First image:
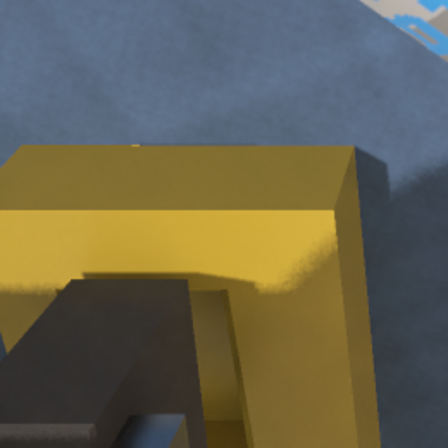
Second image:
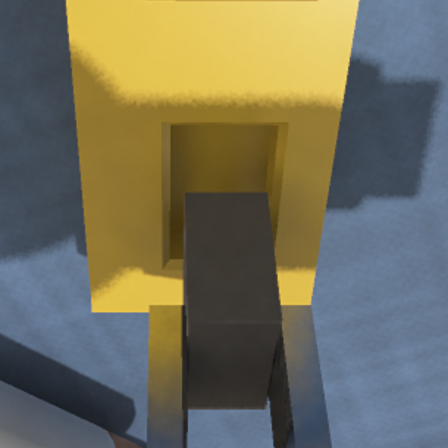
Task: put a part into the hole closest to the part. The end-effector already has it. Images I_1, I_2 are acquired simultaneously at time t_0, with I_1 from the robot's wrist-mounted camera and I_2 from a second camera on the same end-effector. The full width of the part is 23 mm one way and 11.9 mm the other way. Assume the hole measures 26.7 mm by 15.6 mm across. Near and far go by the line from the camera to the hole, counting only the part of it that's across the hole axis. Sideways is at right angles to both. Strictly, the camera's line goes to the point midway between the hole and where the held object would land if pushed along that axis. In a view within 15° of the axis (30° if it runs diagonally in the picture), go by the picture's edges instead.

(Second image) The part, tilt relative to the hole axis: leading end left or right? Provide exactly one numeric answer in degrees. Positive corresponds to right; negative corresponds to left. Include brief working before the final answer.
Leading end at (222, 241)
20 mm back along its center line: (229, 354)
If it were straight, that would be at (229, 342)
The difference has a component of 1.5 px left
At about 7.36 px/mm, that's 1.5 / 7.36 = 0.2 mm
Its back end leans asin(0.2 / 20) = 1° that way, so its leading end points right
Answer: 1
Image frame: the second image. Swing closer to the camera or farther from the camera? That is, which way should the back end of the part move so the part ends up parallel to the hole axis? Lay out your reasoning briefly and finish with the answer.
If it were straight, the part would be seen about 43° from end-on
It's seen about 51° from end-on
Its back end leans 51 - 43 = 8° farther from the camera, so its leading end points closer to the camera
Answer: closer
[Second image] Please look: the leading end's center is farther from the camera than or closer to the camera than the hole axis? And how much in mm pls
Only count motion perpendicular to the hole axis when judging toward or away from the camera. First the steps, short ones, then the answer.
The second image: leading end at (222, 241), hole at (221, 201)
The first image: leading end at (144, 370), hole at (164, 390)
Let g be the gap along the axis, d the offset away from the second image's camera, and s the offset to the right in the second image
s ≈ -0.3 mm
In the second image it looks 6.0 mm out along the axis: 0.64 g + 0.77 d = 6.0
In the first image it looks -1.2 mm out along the axis: 0.76 g - 0.55 d + 0.35 s = -1.2
Solving: g = 2.6 mm, d = 5.6 mm
Answer: farther, 5.6 mm
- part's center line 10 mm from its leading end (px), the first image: (103, 436)
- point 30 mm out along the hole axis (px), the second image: (233, 358)
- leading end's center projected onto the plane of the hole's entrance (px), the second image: (221, 229)
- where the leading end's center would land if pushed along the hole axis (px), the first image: (153, 352)
